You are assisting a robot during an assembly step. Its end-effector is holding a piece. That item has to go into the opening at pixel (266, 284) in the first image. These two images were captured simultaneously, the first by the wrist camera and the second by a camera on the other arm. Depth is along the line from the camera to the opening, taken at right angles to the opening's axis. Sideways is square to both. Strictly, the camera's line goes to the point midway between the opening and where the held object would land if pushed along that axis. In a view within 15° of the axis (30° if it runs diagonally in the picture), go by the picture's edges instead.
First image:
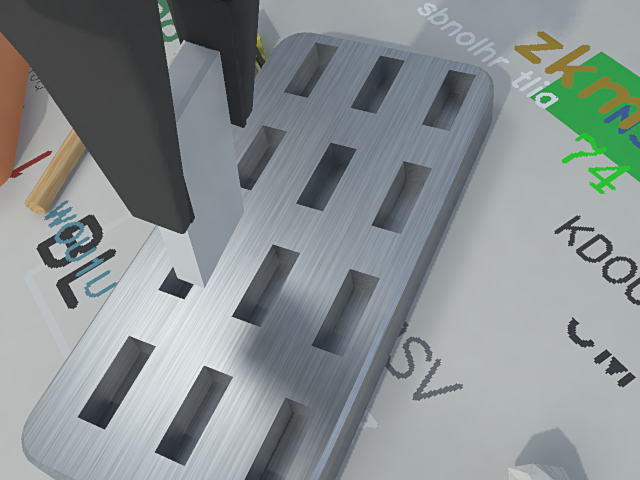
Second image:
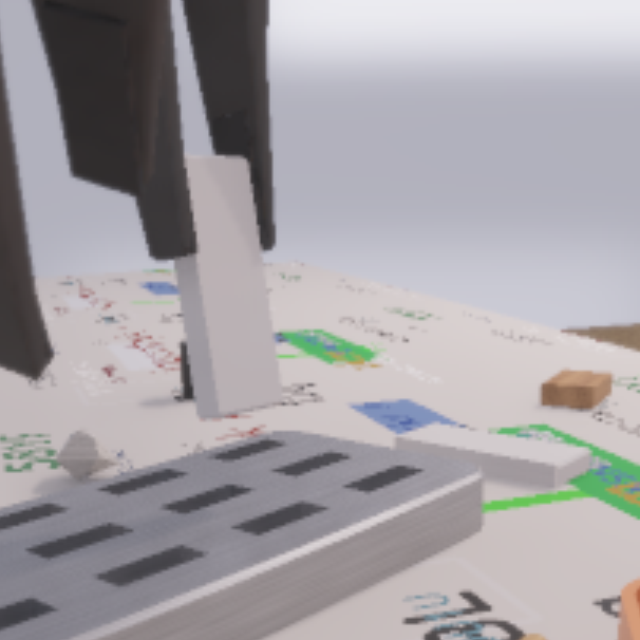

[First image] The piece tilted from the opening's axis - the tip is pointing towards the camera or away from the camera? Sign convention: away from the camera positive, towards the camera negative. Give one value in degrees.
10
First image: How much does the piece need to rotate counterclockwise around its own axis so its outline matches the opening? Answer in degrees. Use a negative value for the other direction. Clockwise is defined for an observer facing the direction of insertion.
-3
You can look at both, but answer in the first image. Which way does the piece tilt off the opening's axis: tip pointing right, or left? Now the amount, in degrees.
left, 6°
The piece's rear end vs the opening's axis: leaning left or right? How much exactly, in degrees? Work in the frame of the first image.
right, 6°
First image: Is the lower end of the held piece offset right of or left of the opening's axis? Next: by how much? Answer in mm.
left, 8.9 mm
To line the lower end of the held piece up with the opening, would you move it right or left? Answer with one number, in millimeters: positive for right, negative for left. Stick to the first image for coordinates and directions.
8.9
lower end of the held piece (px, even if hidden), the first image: (212,245)
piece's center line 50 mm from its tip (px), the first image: (182,127)
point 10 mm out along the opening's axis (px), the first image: (258,264)
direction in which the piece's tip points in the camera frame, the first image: [-0.01, 0.46, 0.89]
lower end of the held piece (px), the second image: (242,412)
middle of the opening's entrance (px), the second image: (208,498)
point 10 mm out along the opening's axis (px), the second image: (206,459)
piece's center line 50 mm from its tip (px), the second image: (211,205)
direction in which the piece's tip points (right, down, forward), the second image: [0.15, 0.99, 0.02]
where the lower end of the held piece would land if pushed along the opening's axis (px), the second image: (245,500)
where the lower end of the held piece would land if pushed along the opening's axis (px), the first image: (233,289)
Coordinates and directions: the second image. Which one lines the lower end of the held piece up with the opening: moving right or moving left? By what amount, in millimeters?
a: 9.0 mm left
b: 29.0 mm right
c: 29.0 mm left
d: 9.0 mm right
a
